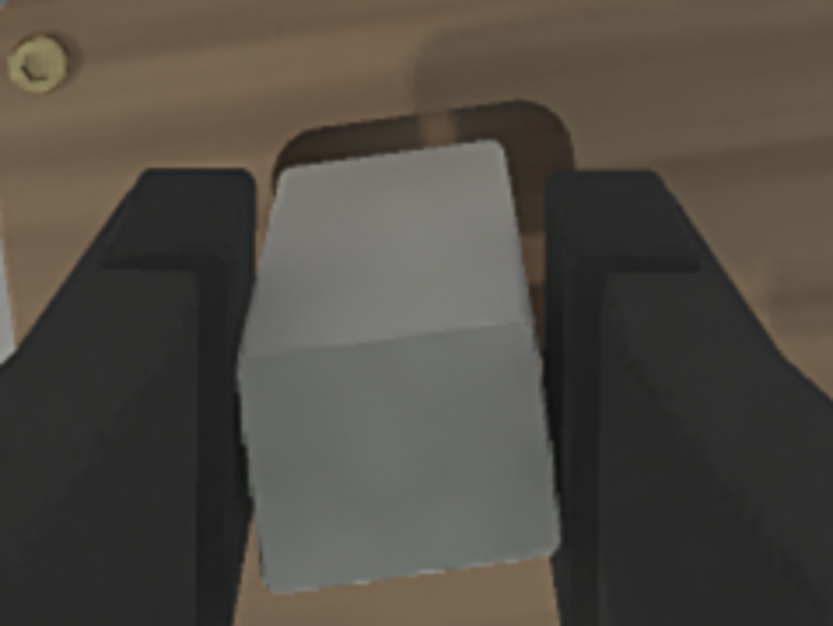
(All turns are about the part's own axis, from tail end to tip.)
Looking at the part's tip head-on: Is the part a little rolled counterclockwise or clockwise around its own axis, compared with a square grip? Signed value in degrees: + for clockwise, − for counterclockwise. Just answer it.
8

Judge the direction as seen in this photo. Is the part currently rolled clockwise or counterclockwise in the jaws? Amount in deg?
8° counterclockwise
